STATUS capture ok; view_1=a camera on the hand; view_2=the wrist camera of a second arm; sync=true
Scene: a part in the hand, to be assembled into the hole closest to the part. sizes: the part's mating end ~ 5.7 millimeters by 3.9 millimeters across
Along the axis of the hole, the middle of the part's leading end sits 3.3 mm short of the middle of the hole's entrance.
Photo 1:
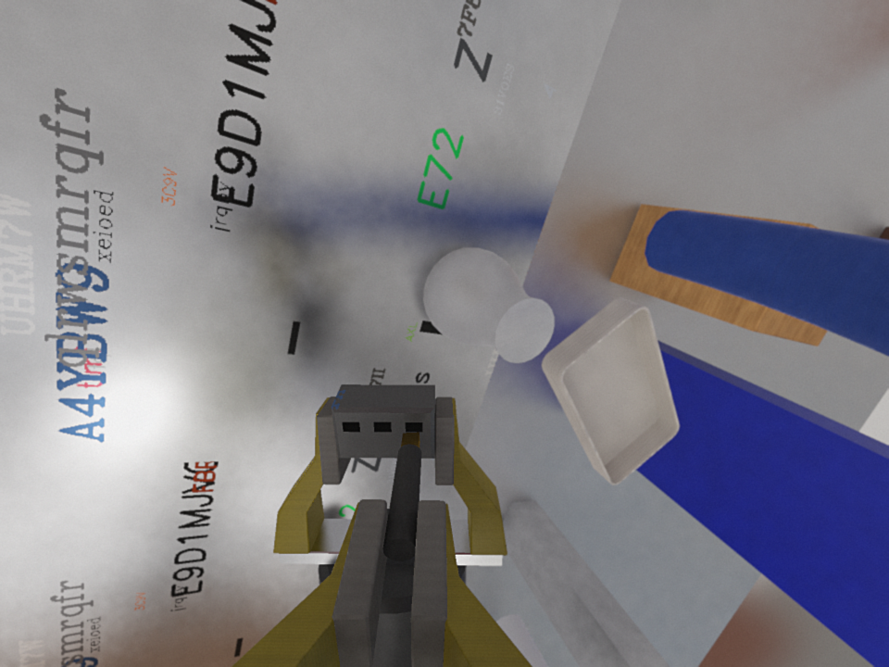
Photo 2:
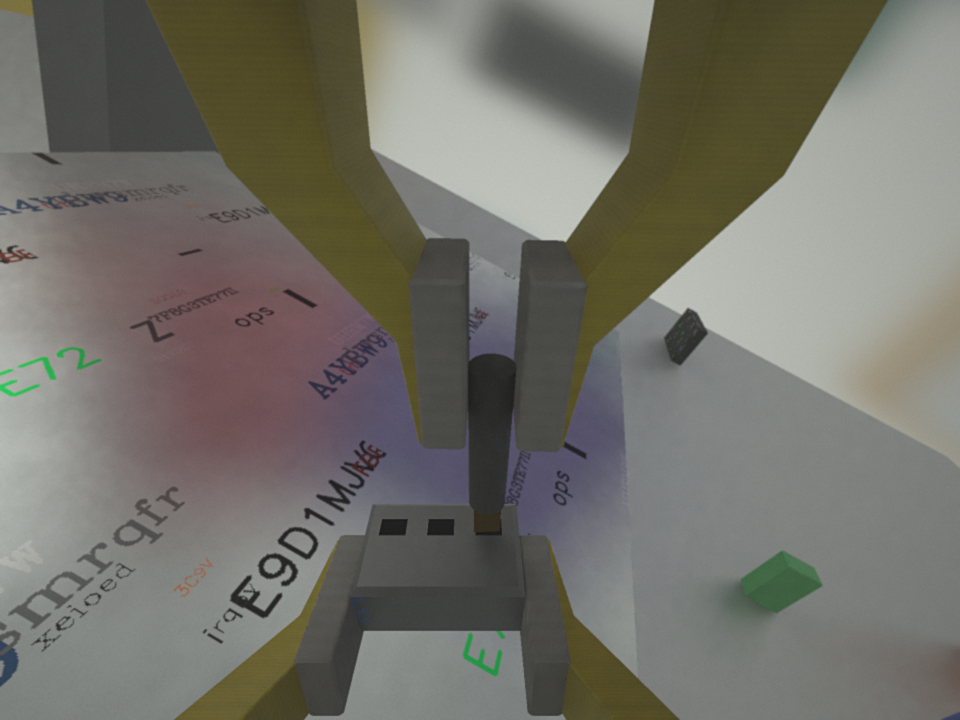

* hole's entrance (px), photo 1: (414, 427)
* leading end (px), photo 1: (411, 437)
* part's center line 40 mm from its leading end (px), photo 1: (400, 540)
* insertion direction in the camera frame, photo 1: [0.01, -0.41, 0.91]
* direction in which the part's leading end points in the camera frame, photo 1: [0.00, -0.40, 0.91]
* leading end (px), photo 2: (486, 524)
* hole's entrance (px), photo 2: (488, 527)
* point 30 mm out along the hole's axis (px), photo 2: (491, 431)
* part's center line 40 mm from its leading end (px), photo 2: (491, 378)
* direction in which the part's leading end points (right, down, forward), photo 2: [-0.01, 0.84, 0.55]
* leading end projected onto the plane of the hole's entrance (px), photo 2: (485, 533)
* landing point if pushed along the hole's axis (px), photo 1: (412, 430)
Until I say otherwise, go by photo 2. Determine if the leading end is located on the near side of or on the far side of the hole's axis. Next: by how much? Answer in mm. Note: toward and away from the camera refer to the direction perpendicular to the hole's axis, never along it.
near side, 1.6 mm
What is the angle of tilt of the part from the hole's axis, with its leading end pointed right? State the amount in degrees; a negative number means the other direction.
-1
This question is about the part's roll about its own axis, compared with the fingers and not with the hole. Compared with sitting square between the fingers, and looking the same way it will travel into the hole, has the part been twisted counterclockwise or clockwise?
counterclockwise
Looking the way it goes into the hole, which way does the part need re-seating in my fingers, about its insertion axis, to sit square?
Clockwise
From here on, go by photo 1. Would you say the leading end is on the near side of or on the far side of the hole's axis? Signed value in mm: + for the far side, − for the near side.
1.6
